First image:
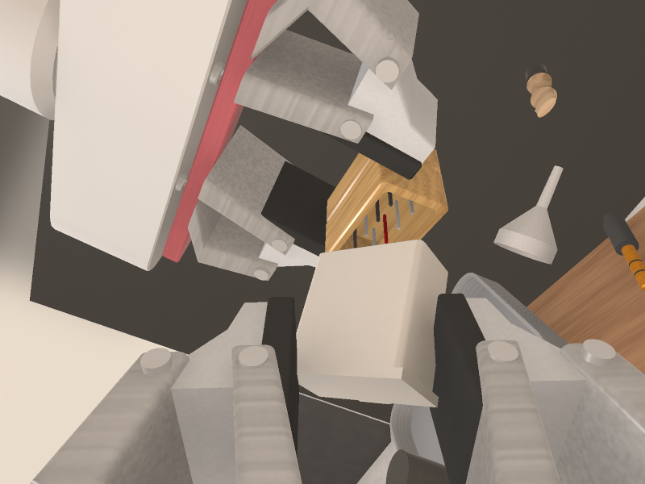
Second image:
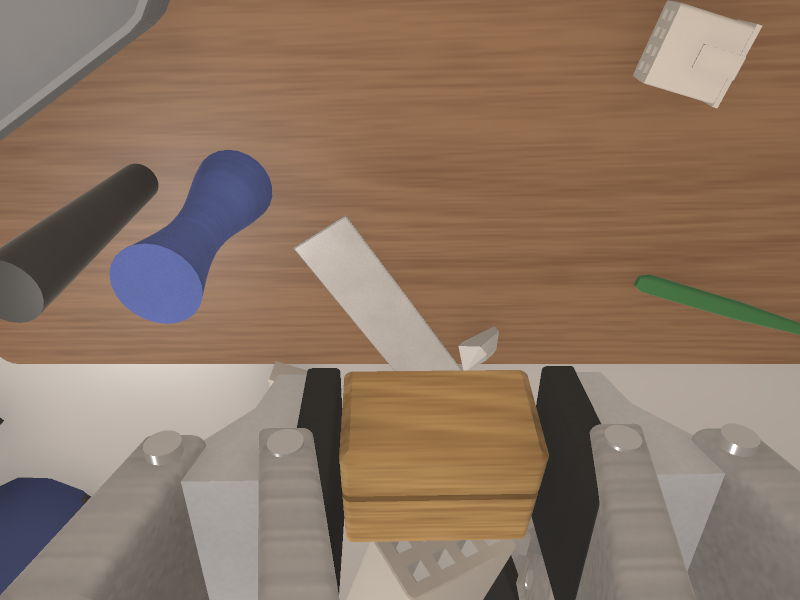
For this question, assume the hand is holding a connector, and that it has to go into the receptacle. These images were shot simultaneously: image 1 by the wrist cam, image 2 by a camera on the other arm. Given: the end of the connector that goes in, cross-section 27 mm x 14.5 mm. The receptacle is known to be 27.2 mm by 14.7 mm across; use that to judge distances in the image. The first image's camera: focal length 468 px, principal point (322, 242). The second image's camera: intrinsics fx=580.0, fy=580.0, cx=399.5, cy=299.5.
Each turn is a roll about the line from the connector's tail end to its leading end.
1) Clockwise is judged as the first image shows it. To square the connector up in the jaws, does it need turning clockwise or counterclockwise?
Clockwise

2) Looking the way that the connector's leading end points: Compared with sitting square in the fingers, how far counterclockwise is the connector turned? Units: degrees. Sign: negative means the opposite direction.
35.4
